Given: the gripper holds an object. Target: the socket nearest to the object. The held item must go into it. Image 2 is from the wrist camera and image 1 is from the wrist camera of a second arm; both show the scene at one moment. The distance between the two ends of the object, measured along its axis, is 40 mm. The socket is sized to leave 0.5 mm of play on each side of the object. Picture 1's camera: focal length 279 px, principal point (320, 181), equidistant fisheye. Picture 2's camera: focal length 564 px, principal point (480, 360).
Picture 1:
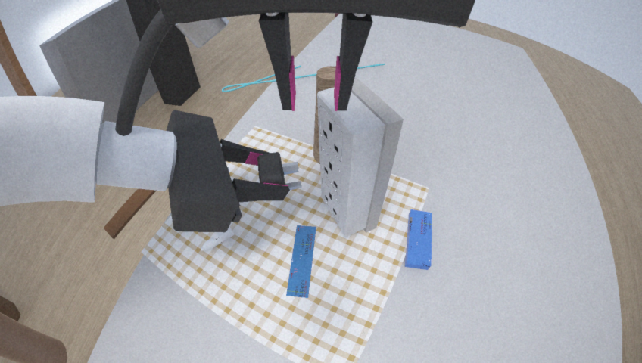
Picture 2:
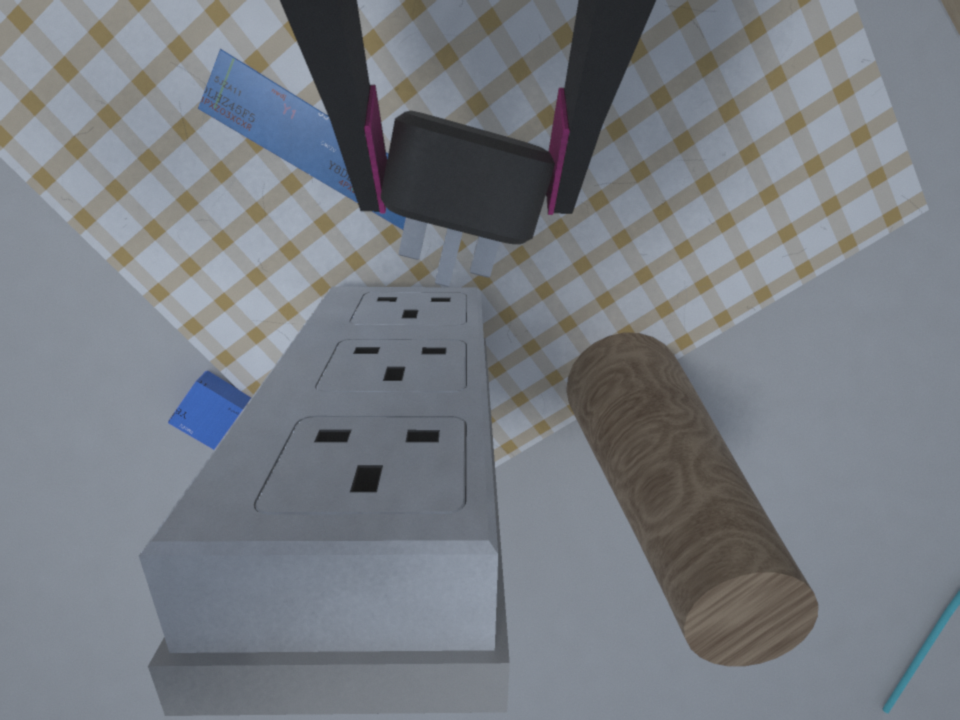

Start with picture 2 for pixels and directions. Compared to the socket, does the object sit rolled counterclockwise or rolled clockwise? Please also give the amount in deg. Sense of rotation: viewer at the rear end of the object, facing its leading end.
0°
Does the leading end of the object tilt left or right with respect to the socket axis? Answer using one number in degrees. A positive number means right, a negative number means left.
-14
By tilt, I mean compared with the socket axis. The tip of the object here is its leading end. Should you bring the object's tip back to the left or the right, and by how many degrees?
The right, 14°
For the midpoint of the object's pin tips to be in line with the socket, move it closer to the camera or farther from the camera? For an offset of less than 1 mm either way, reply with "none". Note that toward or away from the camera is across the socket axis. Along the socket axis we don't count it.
farther
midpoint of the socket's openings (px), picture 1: (330, 171)
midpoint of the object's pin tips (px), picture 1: (298, 170)
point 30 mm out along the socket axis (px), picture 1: (303, 181)
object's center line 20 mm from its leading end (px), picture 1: (279, 173)
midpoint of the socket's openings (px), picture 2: (397, 363)
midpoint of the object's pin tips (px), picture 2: (443, 274)
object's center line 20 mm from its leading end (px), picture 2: (459, 205)
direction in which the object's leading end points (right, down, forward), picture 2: [-0.25, 0.88, 0.40]
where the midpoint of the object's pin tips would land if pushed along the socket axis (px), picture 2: (444, 365)
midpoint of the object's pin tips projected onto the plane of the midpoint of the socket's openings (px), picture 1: (324, 161)
